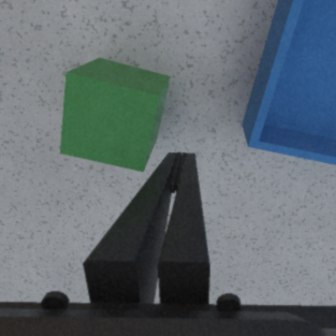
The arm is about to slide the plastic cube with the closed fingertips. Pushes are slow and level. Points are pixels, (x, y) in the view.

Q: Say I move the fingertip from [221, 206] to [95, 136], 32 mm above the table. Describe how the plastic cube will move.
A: It slides, and turns clockwise by about 45° (seen from above).
